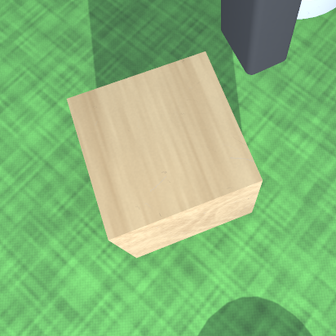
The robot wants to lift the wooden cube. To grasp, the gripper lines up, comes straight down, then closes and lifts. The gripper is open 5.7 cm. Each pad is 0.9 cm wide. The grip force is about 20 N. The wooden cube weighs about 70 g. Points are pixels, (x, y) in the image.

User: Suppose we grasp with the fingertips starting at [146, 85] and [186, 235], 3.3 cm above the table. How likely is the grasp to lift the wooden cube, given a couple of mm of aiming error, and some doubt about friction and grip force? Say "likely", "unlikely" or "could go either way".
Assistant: likely
